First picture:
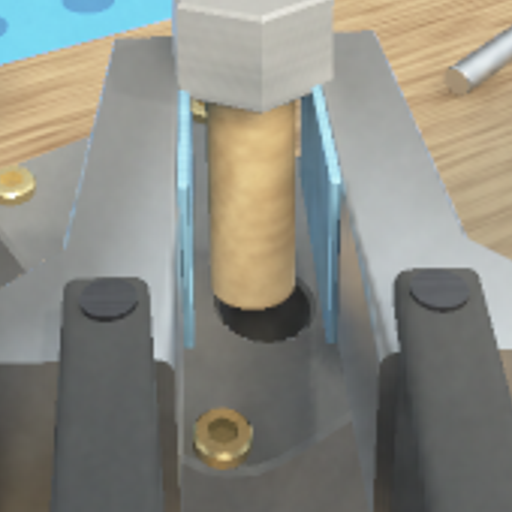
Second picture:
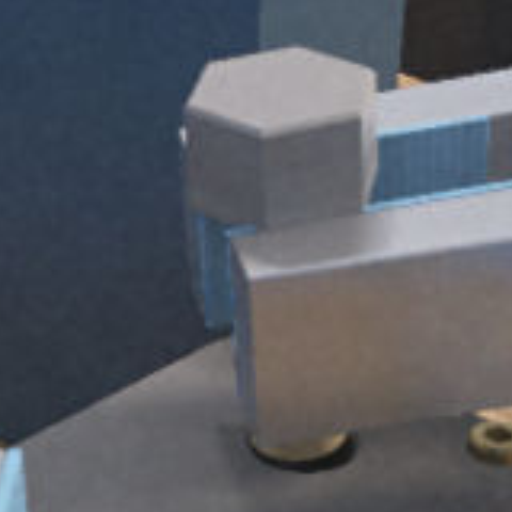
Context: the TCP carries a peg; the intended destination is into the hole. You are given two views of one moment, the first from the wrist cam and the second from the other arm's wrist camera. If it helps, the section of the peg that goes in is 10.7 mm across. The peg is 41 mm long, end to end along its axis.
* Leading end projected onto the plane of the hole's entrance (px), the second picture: (296, 450)
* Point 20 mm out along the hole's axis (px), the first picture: (275, 179)

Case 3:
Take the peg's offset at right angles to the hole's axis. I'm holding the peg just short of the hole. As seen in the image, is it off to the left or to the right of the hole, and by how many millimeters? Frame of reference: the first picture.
To the left, 1.8 mm

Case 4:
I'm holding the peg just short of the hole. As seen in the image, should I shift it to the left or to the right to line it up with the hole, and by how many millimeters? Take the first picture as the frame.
To the right, 1.8 mm
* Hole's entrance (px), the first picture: (264, 302)
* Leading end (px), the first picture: (252, 280)
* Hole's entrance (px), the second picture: (303, 441)
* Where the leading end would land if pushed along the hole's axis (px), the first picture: (251, 295)
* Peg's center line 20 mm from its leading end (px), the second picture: (289, 275)
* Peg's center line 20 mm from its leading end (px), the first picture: (251, 144)
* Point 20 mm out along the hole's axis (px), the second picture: (312, 281)

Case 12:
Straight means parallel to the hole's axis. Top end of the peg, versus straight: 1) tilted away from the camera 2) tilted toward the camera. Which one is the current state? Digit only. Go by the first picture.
1
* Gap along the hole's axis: 2.6 mm

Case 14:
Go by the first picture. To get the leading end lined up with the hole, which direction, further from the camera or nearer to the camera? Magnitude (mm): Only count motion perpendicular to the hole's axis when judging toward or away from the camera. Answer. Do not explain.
Nearer, 1.0 mm

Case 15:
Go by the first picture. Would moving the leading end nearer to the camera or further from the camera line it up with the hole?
Nearer
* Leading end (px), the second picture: (297, 430)

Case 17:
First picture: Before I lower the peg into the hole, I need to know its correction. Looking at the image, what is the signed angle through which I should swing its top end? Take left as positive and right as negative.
-4°
